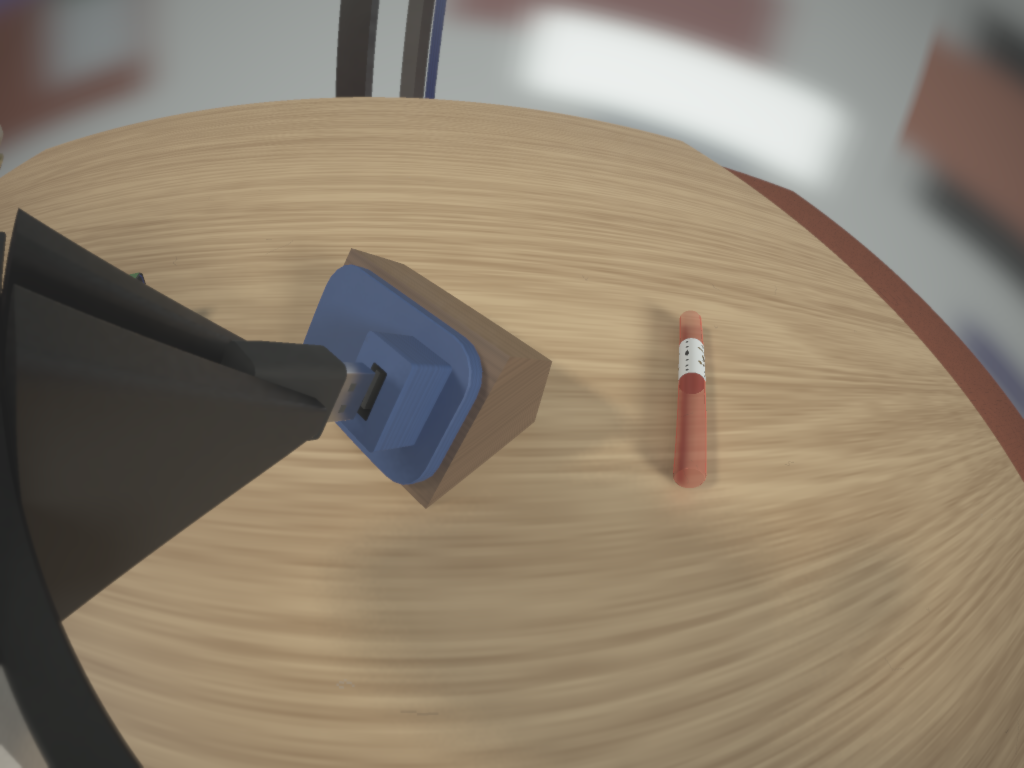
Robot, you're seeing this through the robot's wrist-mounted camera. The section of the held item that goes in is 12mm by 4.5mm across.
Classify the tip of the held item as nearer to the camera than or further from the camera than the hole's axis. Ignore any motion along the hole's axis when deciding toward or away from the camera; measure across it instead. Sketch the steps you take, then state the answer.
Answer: Leading end at [358, 391], hole at [369, 391]
Gap along the axis ≈ 2.5 mm
Pushed straight in, it lands at [366, 391]
Its miss has a component of 3.2 px further from the camera
Scale that way ≈ 3.09 px/mm
Offset = 3.2 / 3.09 = 1.0 mm
Answer: further
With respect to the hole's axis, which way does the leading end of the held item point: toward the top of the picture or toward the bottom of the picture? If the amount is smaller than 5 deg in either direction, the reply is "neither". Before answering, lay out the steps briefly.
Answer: Leading end at [358, 391]
10 mm back along its center line: [326, 392]
If it were straight, that would be at [322, 392]
The difference has a component of 0.6 px toward the bottom of the picture
At about 5.04 px/mm, that's 0.6 / 5.04 = 0.1 mm
Its rear end leans asin(0.1 / 10) = 1° that way, so its leading end points toward the top of the picture
Answer: neither
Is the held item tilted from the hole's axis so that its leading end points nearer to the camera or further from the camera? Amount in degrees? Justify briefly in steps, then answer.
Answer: If it were straight, the held item would be seen about 48° from end-on
It's seen about 41° from end-on
Its rear end leans 48 - 41 = 7° nearer to the camera, so its leading end points further from the camera
Answer: further, 7 deg
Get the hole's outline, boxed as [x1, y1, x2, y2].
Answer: [353, 361, 387, 422]
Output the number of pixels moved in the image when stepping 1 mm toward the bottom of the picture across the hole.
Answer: 4.6
